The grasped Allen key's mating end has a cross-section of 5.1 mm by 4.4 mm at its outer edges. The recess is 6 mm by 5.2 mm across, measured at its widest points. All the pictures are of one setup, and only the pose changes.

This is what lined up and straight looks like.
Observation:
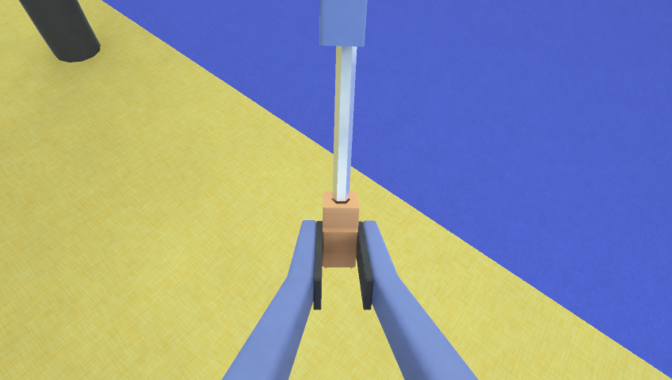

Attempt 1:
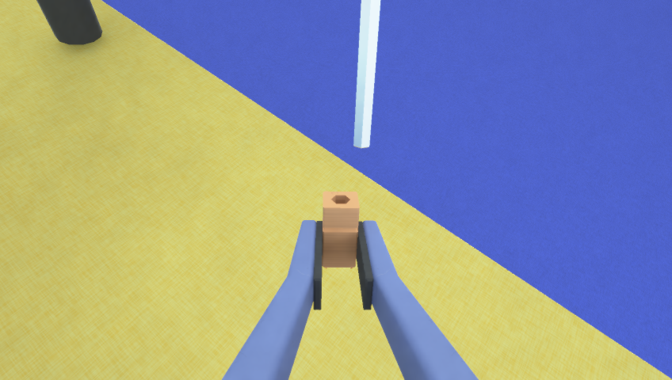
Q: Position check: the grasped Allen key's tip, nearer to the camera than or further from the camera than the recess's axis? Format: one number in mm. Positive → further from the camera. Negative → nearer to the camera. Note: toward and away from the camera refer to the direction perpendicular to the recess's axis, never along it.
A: +1

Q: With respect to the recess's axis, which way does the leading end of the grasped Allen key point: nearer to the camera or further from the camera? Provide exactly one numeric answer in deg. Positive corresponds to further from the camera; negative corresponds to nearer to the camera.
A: 0

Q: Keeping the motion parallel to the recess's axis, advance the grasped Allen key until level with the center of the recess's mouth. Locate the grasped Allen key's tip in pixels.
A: (358, 199)

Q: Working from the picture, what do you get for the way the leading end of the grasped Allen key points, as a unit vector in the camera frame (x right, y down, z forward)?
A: [-0.03, 0.89, 0.46]

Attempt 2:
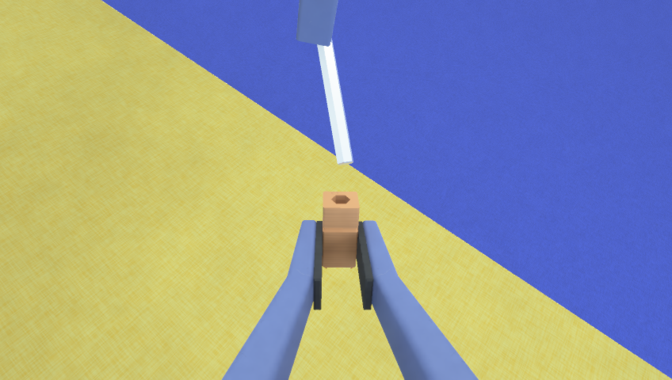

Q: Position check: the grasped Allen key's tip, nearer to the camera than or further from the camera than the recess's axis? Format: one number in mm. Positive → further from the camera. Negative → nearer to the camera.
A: +3

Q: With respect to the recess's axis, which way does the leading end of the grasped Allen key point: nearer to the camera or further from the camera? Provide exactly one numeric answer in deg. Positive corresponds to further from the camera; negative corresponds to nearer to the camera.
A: -32

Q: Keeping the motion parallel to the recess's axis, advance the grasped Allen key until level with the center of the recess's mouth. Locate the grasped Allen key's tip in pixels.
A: (344, 195)

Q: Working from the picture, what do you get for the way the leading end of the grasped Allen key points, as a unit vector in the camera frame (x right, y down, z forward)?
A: [0.17, 0.98, -0.08]

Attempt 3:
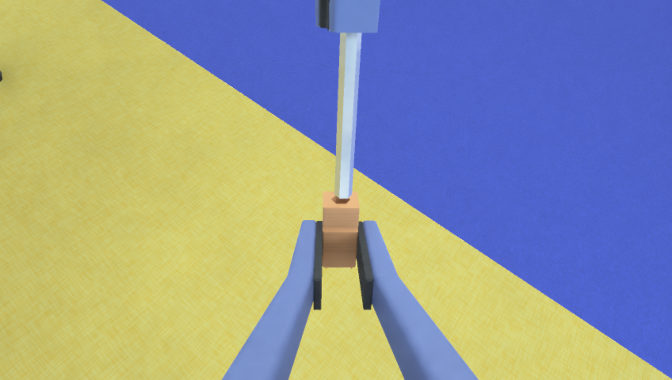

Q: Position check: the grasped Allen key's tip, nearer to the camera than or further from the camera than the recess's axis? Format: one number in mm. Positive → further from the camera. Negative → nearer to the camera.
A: -4

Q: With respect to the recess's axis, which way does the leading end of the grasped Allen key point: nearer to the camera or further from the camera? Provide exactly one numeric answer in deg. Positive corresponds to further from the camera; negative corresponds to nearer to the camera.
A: -2

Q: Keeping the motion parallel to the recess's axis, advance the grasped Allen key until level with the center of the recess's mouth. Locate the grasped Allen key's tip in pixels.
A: (342, 205)

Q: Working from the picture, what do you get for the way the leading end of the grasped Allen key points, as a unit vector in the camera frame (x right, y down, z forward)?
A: [-0.03, 0.90, 0.43]
